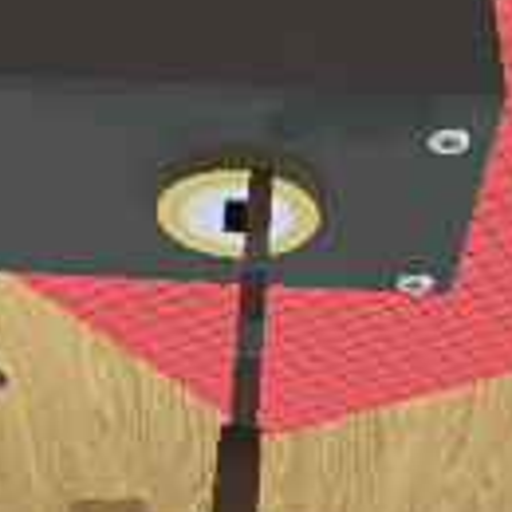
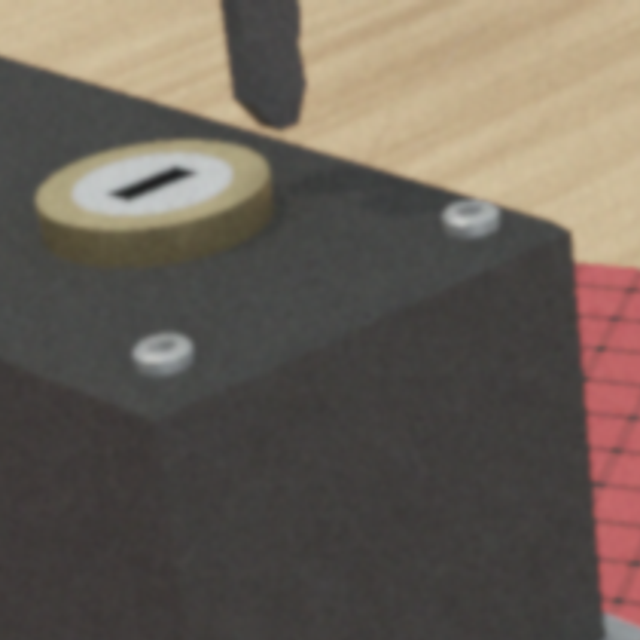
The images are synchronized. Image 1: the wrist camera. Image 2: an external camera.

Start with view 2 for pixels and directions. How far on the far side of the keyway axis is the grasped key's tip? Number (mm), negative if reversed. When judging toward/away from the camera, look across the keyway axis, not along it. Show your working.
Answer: View 2: tip at (279, 125), keyway at (152, 184)
View 1: tip at (262, 174), keyway at (237, 216)
Let g be the gap along the axis, d the offset away from view 2's camera, and s the offset to the right in view 2
s ≈ 10.7 mm
In view 2 it looks 3.2 mm out along the axis: 0.94 g + 0.35 d - 0.01 s = 3.2
In view 1 it looks 2.4 mm across the axis (right is positive): -0.81 d + 0.59 s = 2.4
Solving: g = 1.7 mm, d = 4.8 mm
=> 4.8
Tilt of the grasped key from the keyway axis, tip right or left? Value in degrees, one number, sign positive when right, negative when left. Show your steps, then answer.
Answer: Tip at (279, 125)
10 mm back along its center line: (263, 4)
If it were straight, that would be at (265, 5)
The difference has a component of 1.2 px left
At about 12.64 px/mm, that's 1.2 / 12.64 = 0.1 mm
Its back end leans asin(0.1 / 10) = 1° that way, so its tip points right
=> 1
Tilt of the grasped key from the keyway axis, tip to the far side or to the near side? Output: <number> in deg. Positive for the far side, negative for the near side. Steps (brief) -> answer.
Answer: Tip at (279, 125)
10 mm back along its center line: (263, 4)
If it were straight, that would be at (265, 5)
The difference has a component of 1.5 px to the far side
At about 3.98 px/mm, that's 1.5 / 3.98 = 0.4 mm
Its back end leans asin(0.4 / 10) = 2° that way, so its tip points to the near side
=> -2
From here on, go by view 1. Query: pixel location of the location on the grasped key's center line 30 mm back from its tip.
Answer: (241, 448)
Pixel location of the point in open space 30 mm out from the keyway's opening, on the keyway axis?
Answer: (225, 478)
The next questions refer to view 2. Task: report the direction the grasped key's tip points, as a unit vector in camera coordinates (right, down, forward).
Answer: [0.13, 0.88, 0.45]
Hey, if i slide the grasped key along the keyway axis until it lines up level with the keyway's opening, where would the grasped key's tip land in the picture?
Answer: (282, 145)
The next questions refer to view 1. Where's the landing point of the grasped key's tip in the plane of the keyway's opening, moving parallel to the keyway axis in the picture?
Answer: (262, 161)
